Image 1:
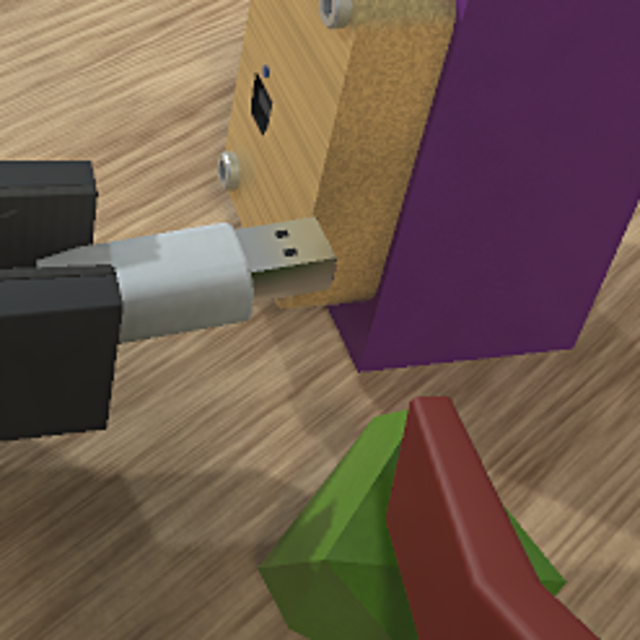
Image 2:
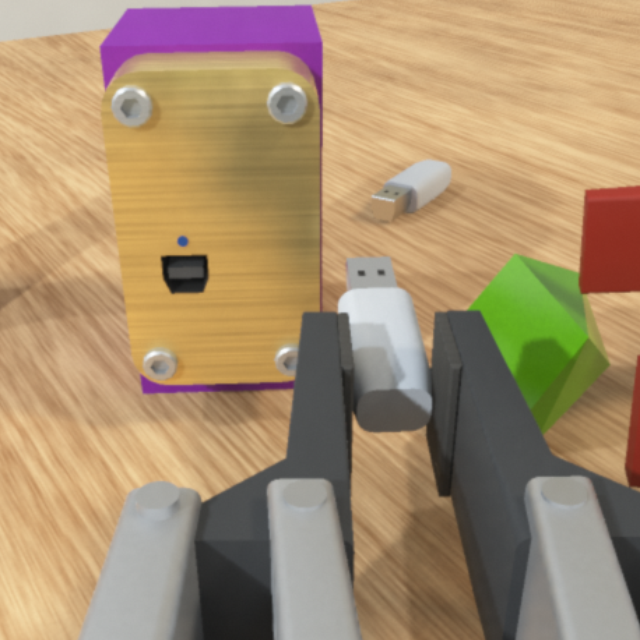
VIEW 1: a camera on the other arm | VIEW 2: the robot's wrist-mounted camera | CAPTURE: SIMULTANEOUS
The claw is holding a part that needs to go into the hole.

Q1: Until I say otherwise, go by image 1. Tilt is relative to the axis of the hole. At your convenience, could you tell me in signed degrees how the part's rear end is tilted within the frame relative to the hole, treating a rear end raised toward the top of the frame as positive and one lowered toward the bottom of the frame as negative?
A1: -5°
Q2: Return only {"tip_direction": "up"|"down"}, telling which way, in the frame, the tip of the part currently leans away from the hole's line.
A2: {"tip_direction": "up"}
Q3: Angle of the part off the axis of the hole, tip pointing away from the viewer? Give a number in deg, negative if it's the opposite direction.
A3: -4
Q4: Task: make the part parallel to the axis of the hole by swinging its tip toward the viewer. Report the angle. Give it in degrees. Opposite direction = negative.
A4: -4
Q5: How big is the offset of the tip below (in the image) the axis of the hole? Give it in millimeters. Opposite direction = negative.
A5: +22.5
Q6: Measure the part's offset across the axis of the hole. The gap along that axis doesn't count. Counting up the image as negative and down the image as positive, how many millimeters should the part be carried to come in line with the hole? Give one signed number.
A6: -22.5 mm
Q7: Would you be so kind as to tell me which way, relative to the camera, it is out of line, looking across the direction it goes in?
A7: Toward the camera
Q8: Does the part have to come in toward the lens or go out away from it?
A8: out
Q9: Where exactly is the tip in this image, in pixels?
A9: (324, 255)
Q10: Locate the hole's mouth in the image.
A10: (260, 106)
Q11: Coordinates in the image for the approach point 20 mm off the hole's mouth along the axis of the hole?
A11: (139, 113)
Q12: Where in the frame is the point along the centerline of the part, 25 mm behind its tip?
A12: (145, 286)
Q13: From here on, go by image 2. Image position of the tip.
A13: (367, 273)
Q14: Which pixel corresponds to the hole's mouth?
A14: (185, 274)
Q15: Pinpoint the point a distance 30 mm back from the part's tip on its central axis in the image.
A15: (387, 374)
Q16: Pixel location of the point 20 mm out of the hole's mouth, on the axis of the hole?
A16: (177, 326)
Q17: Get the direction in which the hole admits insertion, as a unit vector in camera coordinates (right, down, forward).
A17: [-0.04, -0.51, 0.86]
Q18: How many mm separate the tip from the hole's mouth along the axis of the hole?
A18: 1.5 mm
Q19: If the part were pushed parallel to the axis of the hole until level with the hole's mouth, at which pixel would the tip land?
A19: (366, 270)
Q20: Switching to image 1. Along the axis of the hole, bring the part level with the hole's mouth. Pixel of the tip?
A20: (334, 254)
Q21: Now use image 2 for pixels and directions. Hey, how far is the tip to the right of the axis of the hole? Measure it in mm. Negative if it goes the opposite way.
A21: +33.6
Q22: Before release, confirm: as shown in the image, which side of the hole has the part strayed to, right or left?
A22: Right
